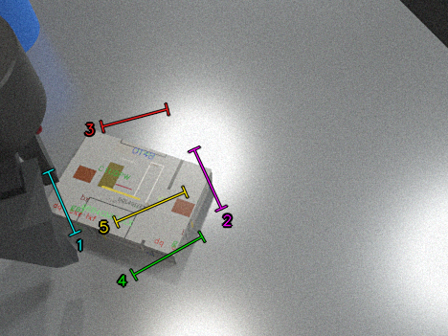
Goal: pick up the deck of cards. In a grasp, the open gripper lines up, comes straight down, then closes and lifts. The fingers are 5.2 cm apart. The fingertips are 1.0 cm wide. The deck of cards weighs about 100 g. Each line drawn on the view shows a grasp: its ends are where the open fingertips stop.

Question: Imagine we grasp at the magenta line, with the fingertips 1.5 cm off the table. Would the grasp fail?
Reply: Yes.
